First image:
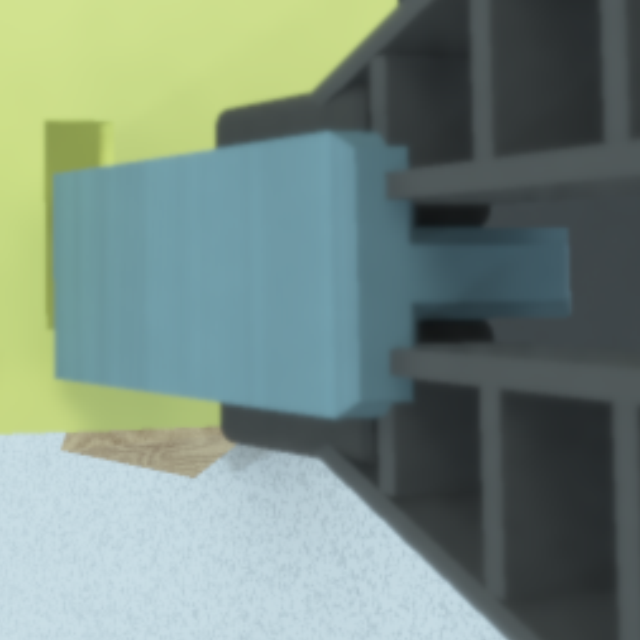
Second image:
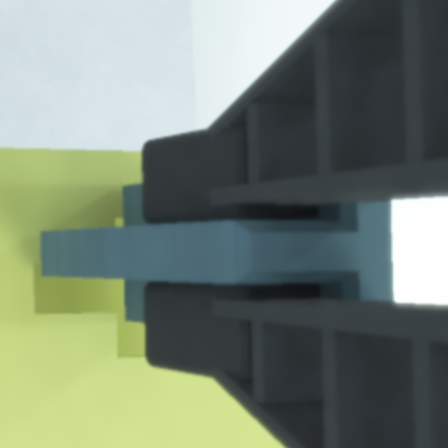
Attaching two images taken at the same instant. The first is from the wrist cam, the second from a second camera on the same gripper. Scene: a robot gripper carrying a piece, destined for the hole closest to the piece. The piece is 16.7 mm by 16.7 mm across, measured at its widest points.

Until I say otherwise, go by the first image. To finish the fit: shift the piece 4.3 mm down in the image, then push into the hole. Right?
No. That move goes the wrong way. Move the piece 4.3 mm up in the image. Then guide it straight in.
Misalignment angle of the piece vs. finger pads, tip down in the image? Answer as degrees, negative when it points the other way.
0
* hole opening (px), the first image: [140, 224]
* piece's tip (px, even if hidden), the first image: [141, 275]
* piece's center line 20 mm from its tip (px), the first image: [260, 274]
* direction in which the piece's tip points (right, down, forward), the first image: [-0.32, 0.06, 0.95]
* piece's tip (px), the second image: [99, 253]
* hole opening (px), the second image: [99, 287]
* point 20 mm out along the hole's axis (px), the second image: [181, 292]
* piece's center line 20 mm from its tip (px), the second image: [182, 252]
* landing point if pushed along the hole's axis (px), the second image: [99, 253]
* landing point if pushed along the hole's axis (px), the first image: [140, 275]
